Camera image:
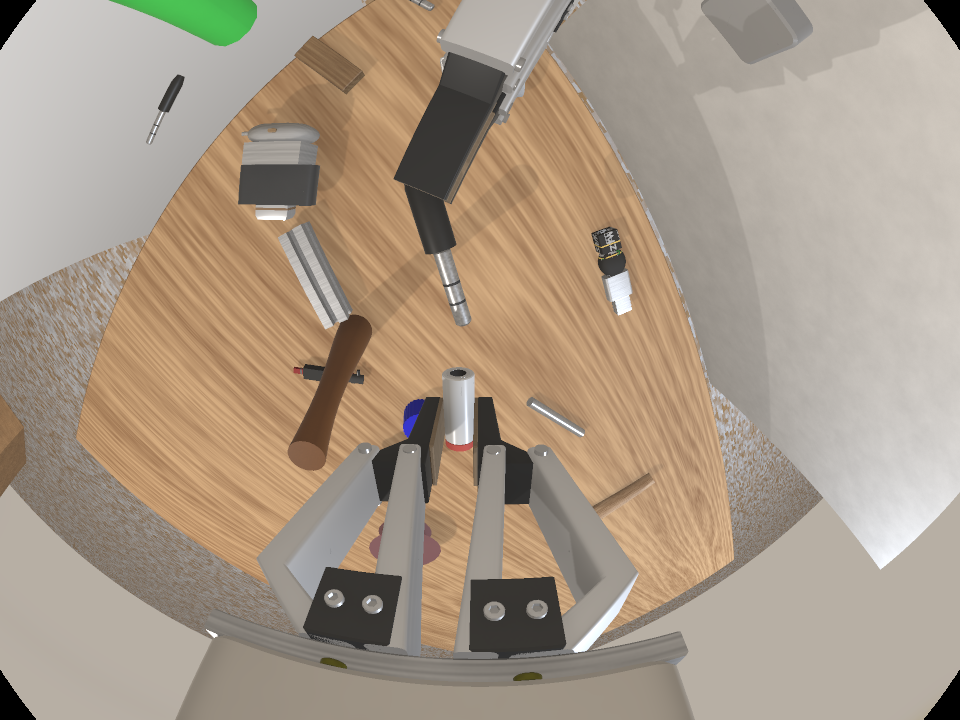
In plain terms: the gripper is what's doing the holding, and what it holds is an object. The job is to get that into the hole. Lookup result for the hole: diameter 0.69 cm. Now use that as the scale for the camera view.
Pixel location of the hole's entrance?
[458, 373]
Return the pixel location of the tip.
[464, 323]
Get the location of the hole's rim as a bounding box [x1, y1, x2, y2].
[449, 369, 466, 376]
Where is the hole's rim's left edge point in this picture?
[449, 373]
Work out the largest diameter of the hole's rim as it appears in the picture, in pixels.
17
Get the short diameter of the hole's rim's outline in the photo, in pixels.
7
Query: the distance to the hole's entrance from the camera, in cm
14.5 cm
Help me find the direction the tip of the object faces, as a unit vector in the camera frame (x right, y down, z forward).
[0.26, 0.84, 0.48]
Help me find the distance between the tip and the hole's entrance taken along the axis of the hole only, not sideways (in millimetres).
21.5
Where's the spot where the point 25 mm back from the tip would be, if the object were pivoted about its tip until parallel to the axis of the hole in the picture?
[463, 257]
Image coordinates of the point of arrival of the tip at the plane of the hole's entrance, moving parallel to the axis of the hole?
[465, 375]
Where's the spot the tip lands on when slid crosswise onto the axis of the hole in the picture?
[456, 322]
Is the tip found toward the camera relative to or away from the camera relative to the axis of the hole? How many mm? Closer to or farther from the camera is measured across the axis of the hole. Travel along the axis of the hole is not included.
2.5 mm toward
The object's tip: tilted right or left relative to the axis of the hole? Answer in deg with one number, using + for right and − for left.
15
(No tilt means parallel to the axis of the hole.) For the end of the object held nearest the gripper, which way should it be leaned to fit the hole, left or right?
right
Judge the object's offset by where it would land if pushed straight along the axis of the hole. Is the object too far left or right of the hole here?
right
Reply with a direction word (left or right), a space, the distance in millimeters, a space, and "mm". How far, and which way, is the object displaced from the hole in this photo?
right 2.8 mm
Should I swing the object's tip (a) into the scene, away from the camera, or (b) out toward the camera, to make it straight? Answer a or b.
b
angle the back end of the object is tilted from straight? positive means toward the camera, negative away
+7°
